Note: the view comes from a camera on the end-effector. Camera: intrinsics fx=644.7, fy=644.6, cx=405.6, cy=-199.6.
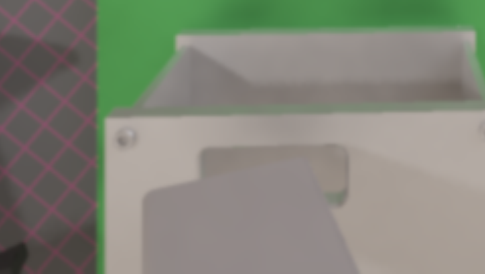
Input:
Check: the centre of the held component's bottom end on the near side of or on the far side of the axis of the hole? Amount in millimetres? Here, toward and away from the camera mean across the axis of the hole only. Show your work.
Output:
Tip at (229, 201), hole at (272, 177)
Gap along the axis ≈ 21.8 mm
Pushed straight in, it lands at (247, 153)
Its miss has a component of 16.2 px to the near side
Scale that way ≈ 3.56 px/mm
Offset = 16.2 / 3.56 = 4.6 mm
Final answer: near side, 4.6 mm
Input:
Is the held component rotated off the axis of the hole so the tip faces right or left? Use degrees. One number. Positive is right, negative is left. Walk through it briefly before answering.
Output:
Tip at (229, 201)
20 mm back along its center line: (240, 254)
If it were straight, that would be at (207, 257)
The difference has a component of 30.5 px right
At about 4.58 px/mm, that's 30.5 / 4.58 = 6.7 mm
Its back end leans asin(6.7 / 20) = 20° that way, so its tip points left
Final answer: -20
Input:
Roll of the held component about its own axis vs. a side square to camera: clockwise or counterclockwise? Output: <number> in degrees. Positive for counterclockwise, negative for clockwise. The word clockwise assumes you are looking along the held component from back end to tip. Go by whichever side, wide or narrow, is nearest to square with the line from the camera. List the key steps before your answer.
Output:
Across its tip, its midline runs from (147, 220) to (304, 183)
Square to the camera, that would run from (148, 235) to (302, 169)
So it's rolled about 11° clockwise
Final answer: -11
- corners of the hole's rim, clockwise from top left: (198, 150), (345, 146), (345, 205), (198, 209)
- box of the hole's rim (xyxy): [198, 146, 345, 209]
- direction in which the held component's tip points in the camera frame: [-0.38, -0.02, 0.92]
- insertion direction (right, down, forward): [-0.04, 0.00, 1.00]
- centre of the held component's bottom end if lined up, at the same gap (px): (258, 228)
